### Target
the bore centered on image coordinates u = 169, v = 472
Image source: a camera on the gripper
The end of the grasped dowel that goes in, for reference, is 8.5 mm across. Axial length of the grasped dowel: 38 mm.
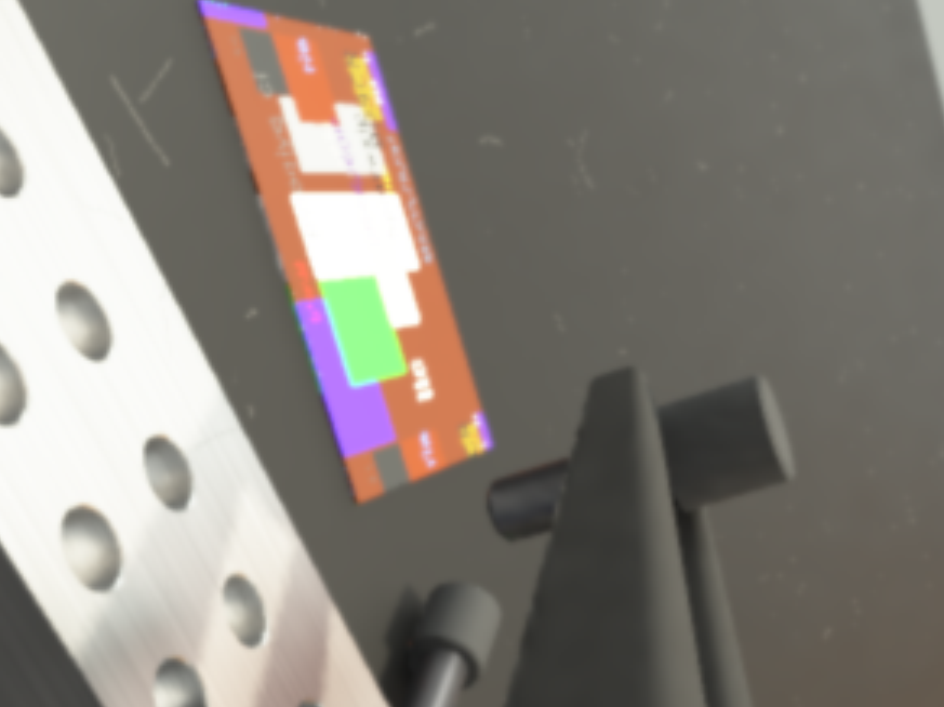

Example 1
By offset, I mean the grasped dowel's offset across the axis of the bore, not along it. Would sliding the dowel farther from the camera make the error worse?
Yes

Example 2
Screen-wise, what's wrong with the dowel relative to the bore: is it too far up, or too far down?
It's too far down on the screen.
